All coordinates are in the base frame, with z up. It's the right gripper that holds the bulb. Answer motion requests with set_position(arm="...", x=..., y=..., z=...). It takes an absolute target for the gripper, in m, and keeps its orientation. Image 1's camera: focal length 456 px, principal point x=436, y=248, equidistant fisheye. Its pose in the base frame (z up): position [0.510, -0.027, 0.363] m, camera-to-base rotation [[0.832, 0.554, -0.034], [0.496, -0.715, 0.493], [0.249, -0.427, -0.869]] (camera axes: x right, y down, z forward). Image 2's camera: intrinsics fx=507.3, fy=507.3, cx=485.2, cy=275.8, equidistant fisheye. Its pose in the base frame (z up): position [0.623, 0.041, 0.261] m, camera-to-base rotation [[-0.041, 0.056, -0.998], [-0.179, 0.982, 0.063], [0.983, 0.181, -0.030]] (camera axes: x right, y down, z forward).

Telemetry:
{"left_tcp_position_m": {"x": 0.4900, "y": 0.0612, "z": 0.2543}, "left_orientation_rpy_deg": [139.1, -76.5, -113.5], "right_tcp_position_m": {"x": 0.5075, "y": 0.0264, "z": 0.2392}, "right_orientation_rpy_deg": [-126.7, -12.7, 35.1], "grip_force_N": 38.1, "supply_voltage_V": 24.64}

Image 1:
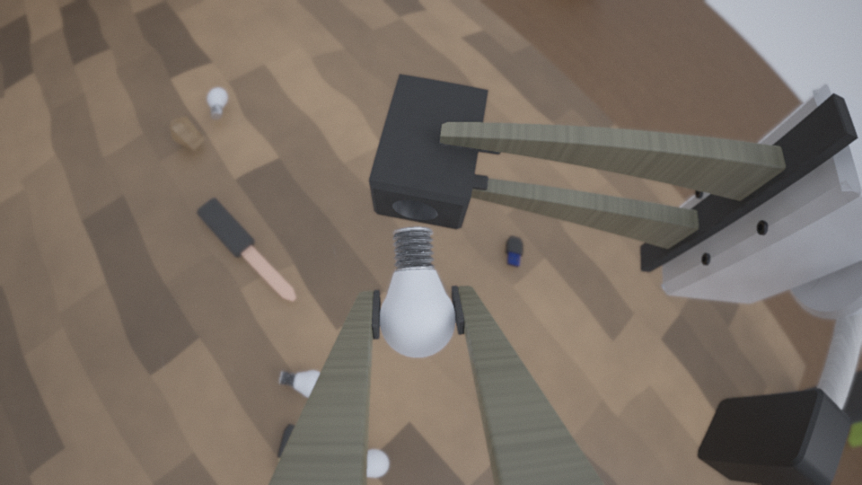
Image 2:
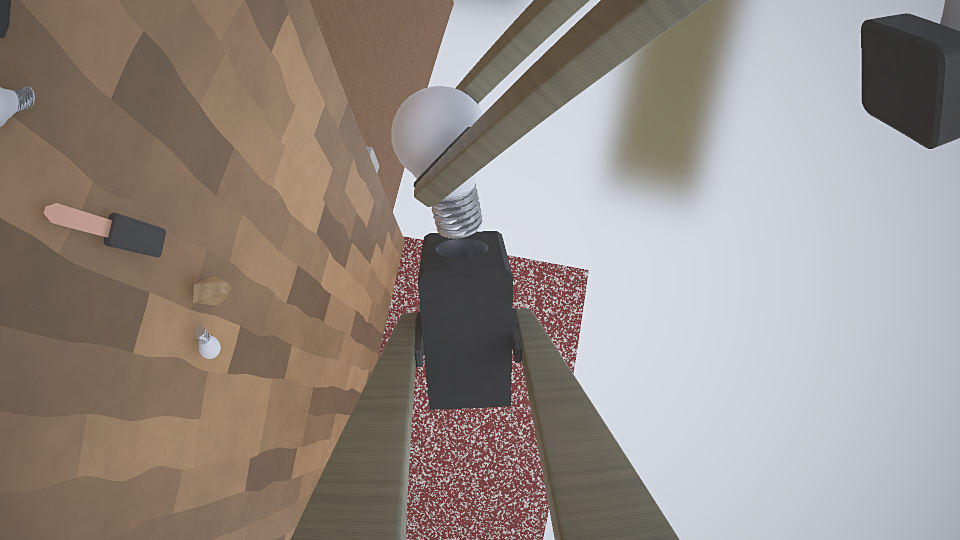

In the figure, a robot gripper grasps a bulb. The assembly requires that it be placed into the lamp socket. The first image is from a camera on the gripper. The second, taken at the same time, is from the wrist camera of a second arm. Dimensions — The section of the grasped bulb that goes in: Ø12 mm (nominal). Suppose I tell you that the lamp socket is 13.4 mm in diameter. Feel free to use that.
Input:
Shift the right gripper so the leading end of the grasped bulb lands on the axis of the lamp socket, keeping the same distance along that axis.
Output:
set_position(arm="right", x=0.5070, y=0.0261, z=0.2394)
